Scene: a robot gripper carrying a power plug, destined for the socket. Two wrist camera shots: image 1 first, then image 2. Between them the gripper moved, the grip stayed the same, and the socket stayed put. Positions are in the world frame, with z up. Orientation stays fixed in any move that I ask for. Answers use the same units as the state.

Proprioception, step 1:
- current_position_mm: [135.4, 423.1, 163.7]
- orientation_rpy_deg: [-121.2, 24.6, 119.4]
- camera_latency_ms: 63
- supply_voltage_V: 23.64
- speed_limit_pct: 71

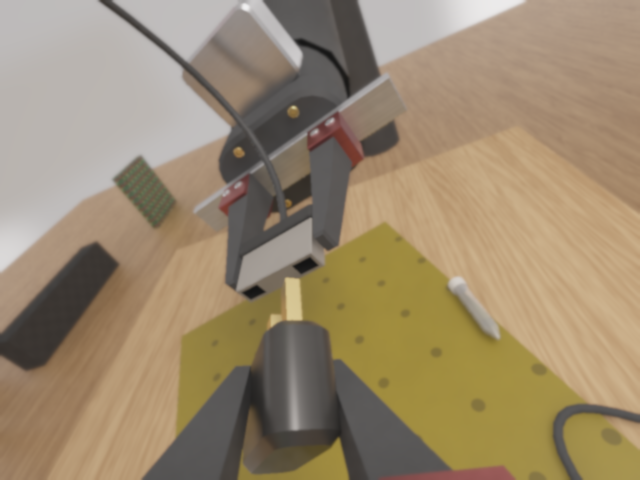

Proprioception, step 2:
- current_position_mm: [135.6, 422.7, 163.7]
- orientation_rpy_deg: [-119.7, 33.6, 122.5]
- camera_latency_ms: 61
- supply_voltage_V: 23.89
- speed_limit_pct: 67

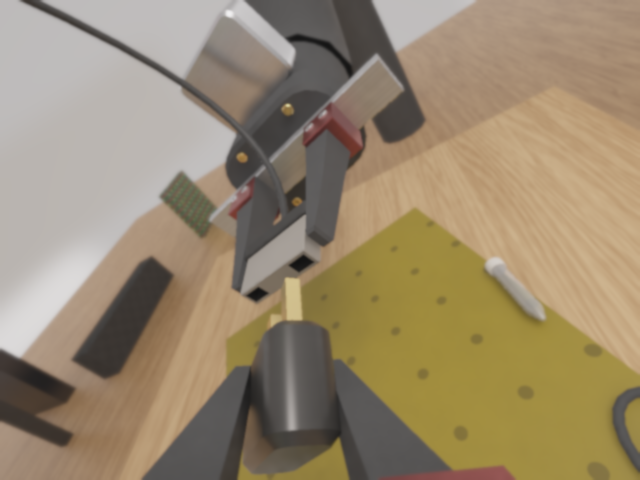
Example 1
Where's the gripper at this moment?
[135.6, 422.7, 163.7]
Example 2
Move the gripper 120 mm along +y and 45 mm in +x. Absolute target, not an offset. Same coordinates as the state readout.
[180.6, 542.7, 163.7]
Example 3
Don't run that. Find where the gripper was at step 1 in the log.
[135.4, 423.1, 163.7]
